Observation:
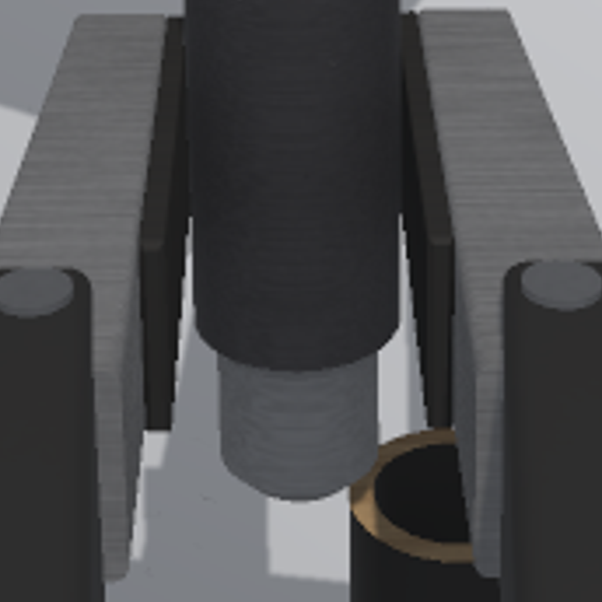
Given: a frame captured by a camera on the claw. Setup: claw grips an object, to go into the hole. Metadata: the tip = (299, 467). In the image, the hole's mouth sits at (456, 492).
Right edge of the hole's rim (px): (540, 493)
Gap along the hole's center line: 2.4 mm
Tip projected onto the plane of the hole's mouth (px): (300, 493)
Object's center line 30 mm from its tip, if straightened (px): (294, 129)
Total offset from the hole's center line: 12.6 mm
